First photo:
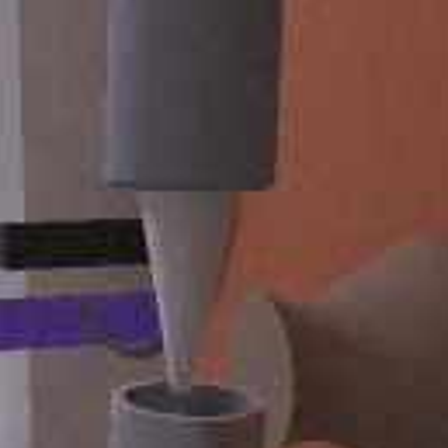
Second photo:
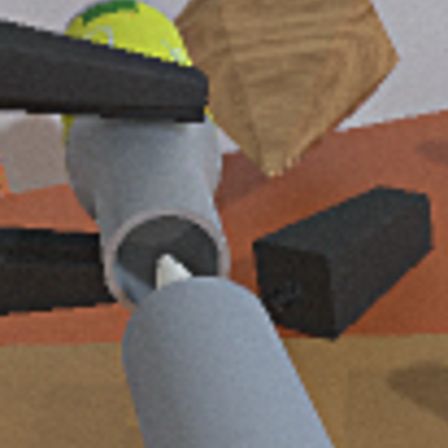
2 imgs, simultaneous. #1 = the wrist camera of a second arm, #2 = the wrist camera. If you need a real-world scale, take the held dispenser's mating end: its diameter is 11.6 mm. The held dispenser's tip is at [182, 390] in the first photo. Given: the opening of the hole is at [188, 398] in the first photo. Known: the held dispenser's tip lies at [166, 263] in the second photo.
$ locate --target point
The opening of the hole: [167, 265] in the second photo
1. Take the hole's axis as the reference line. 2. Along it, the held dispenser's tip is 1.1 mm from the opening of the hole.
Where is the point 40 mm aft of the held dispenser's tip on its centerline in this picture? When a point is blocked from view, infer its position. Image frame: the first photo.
[193, 43]

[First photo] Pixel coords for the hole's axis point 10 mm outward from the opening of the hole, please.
[192, 315]

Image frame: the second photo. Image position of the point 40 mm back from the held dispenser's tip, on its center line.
[222, 412]

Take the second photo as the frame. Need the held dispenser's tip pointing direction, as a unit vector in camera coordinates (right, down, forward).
[-0.04, -0.31, 0.95]

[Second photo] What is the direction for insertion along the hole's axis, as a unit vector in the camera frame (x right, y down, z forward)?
[0.02, -0.31, 0.95]

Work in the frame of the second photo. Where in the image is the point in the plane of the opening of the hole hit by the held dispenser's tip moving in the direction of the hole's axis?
[165, 259]

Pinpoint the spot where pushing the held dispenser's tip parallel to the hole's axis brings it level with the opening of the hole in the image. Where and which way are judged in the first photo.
[181, 398]

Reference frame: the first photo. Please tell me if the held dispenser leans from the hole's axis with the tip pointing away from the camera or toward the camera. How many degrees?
Toward, 3.6°

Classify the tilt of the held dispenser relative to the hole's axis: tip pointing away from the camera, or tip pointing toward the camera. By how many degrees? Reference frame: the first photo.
Toward, 3.6°

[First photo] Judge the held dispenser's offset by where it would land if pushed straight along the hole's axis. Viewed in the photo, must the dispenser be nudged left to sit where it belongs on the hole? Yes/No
No

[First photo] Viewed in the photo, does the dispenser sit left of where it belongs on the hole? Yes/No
Yes

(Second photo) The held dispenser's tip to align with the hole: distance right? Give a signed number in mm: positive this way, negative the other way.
0.1
